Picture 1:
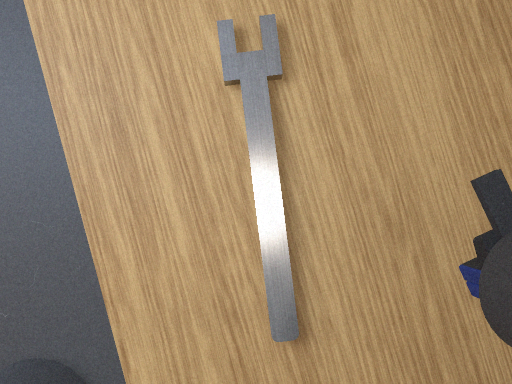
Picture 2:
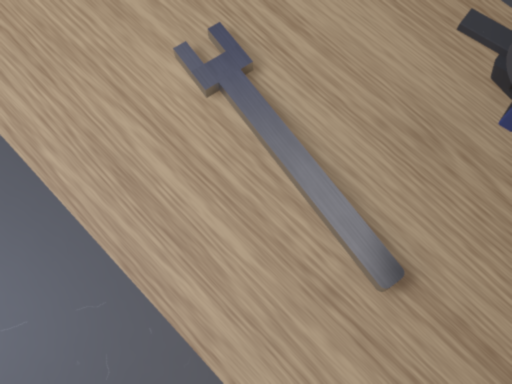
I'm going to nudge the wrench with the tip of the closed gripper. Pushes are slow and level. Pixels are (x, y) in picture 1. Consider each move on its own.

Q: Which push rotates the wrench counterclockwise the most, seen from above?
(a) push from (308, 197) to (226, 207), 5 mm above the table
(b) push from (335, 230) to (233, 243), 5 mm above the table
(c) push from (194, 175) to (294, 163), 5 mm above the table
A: (c)

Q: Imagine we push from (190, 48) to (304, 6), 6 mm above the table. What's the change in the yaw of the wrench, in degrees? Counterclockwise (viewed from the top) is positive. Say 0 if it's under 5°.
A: -28

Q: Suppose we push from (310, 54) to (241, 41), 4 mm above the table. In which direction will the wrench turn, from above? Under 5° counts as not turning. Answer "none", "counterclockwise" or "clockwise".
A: counterclockwise

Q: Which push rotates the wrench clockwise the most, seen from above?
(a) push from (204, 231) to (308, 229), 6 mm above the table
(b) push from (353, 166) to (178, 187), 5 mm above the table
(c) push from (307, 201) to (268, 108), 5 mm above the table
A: (b)

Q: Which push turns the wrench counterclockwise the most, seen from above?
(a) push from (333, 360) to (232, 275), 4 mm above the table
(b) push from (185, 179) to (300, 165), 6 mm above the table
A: (b)
